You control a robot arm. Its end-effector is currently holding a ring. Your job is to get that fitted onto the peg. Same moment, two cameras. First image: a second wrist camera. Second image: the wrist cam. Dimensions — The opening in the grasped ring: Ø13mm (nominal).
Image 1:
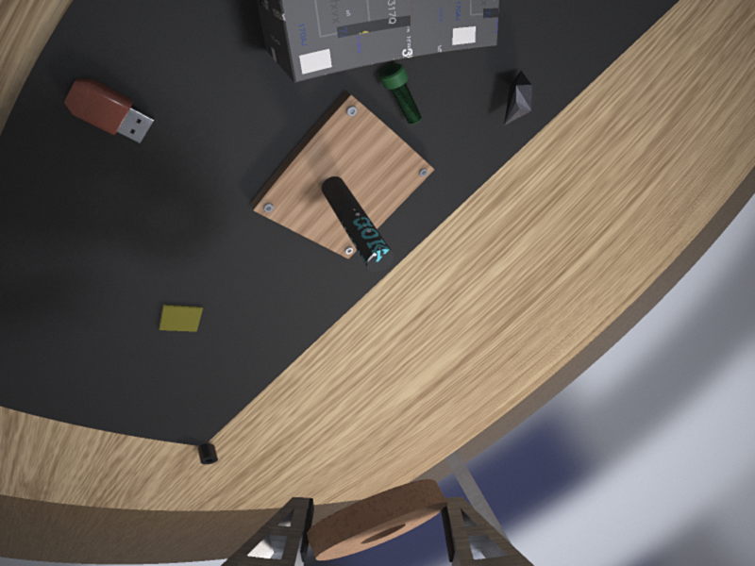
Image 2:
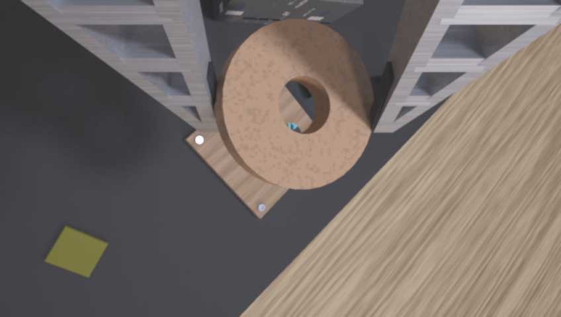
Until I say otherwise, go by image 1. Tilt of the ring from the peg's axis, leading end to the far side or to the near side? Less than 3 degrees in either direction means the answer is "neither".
neither
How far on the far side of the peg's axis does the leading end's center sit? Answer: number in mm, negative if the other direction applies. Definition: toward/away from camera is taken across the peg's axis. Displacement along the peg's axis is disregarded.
-14
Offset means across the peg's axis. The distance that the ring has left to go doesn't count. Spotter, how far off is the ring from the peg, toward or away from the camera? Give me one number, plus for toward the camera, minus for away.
+14 mm
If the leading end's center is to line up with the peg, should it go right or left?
Right
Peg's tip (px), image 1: (380, 260)
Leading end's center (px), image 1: (372, 511)
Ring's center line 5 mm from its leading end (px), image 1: (380, 527)
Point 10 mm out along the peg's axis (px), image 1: (390, 277)
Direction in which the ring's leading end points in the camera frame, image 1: [-0.40, -0.67, 0.62]
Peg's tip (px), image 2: (290, 135)
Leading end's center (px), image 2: (291, 108)
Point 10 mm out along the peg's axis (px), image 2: (299, 134)
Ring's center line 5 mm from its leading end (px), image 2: (300, 106)
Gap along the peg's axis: 90 mm
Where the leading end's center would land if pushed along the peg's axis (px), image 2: (207, 125)
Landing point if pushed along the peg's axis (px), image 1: (279, 285)
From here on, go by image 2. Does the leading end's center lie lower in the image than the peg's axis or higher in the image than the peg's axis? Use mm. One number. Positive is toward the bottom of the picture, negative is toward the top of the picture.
-9
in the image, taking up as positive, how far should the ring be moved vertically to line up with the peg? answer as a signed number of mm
-9 mm
